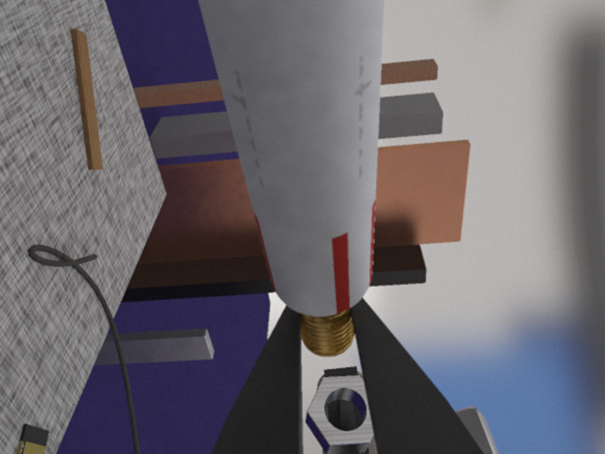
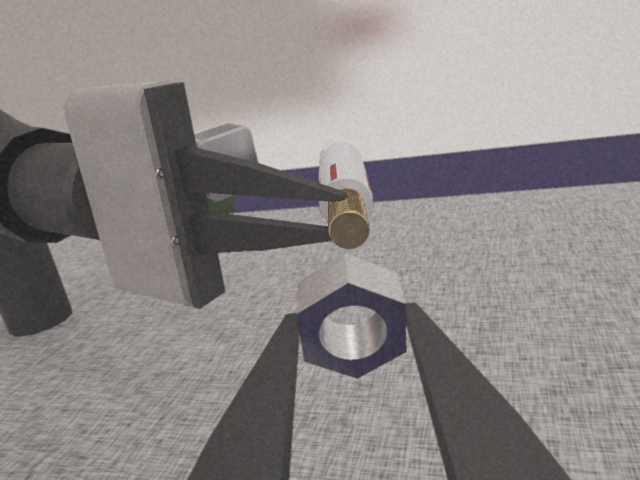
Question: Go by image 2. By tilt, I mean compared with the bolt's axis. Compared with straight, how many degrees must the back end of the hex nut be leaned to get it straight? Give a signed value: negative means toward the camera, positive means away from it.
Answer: -8°
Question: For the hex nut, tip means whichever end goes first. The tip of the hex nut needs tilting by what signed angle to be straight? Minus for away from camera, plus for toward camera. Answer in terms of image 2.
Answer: -8°
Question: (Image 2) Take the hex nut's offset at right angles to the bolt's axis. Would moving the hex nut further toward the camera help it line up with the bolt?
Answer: No
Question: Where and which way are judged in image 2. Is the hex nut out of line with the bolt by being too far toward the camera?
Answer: Yes
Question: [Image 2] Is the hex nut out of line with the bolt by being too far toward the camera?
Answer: Yes
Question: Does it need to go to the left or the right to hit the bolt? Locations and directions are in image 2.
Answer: right
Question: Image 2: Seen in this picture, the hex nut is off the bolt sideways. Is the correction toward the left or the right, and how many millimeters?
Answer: Toward the right, 2 mm
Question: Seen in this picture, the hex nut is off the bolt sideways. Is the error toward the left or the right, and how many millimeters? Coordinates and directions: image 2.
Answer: Toward the left, 2 mm
